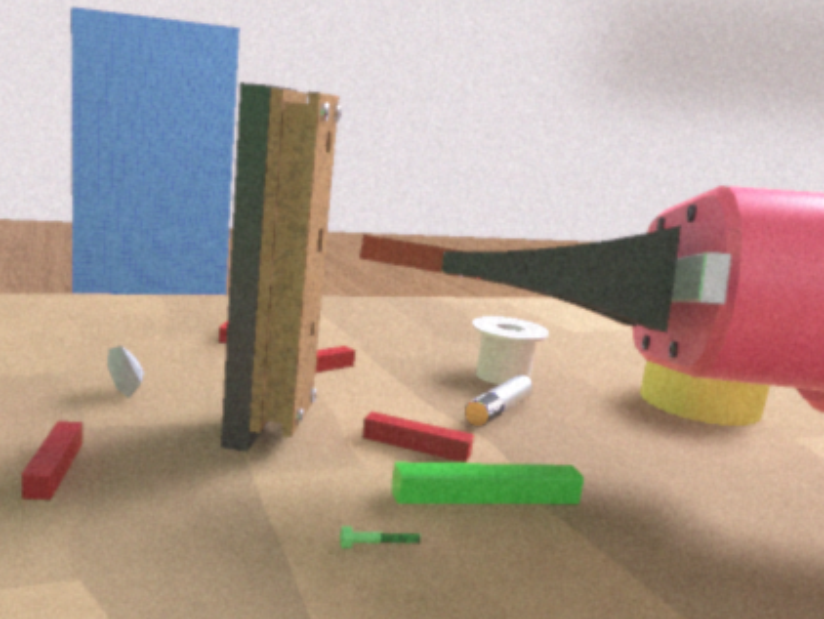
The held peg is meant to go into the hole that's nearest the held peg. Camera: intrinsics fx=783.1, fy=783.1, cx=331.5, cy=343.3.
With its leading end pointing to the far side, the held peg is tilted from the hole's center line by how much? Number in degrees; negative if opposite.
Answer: +13
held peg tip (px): (364, 247)
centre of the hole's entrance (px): (320, 241)
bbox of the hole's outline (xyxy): [316, 226, 323, 256]
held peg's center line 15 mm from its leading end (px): (408, 254)
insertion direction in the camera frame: [-0.98, -0.14, 0.15]
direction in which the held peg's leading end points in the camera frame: [-0.91, -0.20, 0.36]
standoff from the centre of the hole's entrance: 15.2 mm
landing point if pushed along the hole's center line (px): (319, 242)
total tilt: 13 degrees
